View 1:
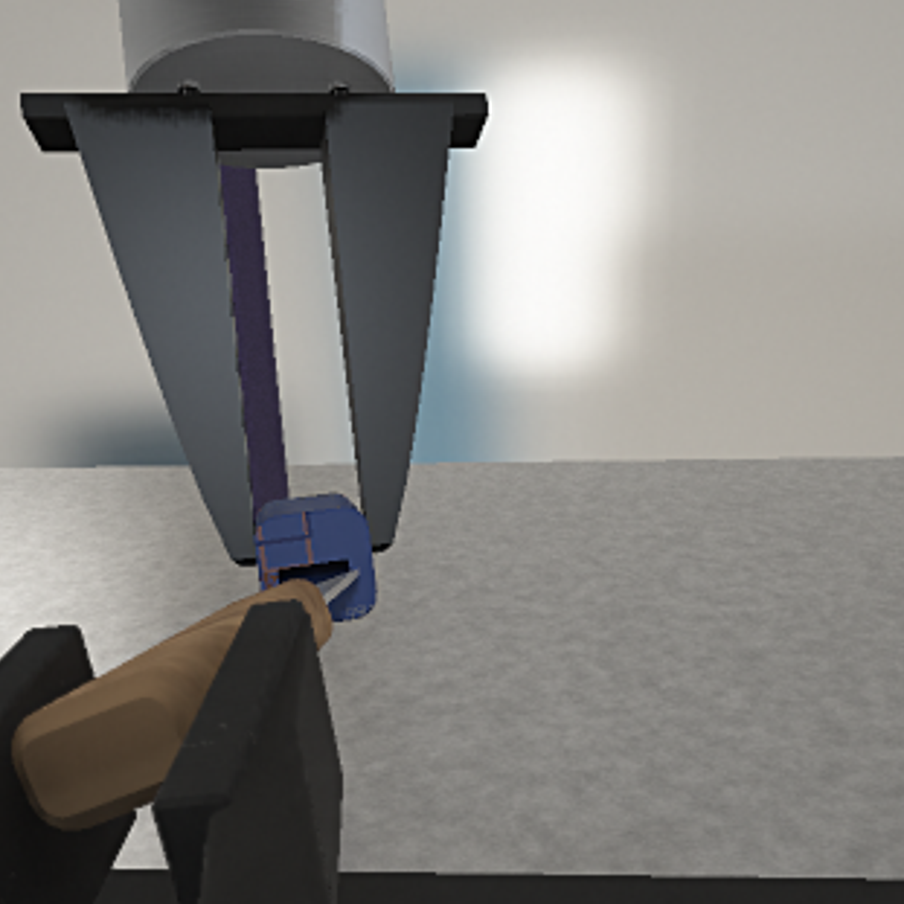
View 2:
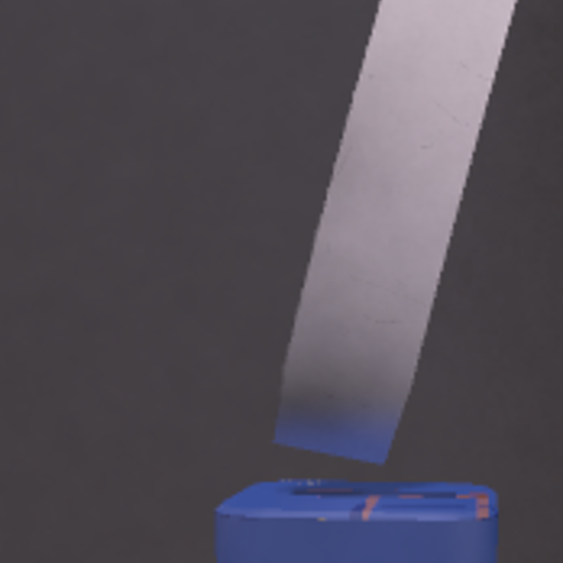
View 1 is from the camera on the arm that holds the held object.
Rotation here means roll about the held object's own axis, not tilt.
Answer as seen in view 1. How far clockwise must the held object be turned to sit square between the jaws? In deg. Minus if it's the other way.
15
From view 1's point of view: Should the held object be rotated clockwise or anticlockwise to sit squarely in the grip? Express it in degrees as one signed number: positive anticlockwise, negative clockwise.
-15
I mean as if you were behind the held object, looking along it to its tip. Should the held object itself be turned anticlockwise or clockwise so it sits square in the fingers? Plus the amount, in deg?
clockwise, 15°
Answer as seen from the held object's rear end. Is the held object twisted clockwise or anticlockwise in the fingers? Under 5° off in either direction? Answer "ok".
anticlockwise
